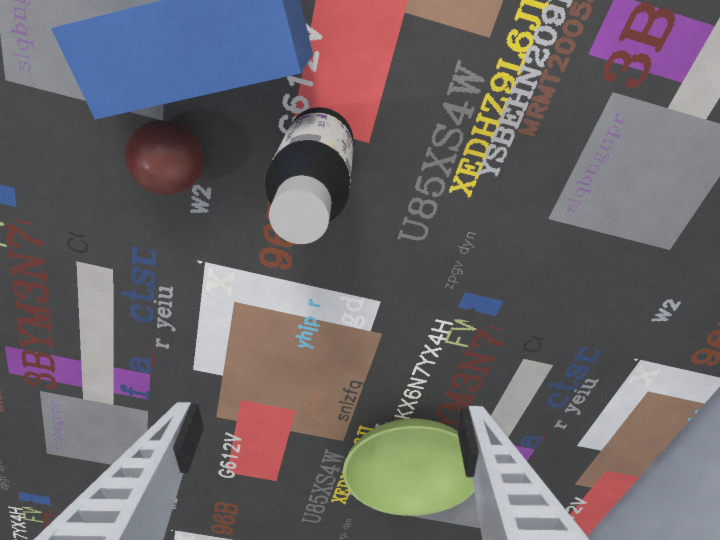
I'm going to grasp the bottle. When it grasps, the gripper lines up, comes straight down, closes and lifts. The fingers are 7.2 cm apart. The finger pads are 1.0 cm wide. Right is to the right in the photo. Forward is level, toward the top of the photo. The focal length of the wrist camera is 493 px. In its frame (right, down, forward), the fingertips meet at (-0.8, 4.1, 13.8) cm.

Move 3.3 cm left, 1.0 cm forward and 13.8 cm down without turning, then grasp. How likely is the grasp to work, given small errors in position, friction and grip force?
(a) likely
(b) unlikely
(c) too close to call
a

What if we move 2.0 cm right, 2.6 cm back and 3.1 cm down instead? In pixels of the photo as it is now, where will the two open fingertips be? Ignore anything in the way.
(294, 399) and (494, 401)

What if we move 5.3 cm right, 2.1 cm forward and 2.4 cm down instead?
(390, 307) and (633, 309)

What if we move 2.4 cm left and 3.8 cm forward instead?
(75, 302) and (374, 305)
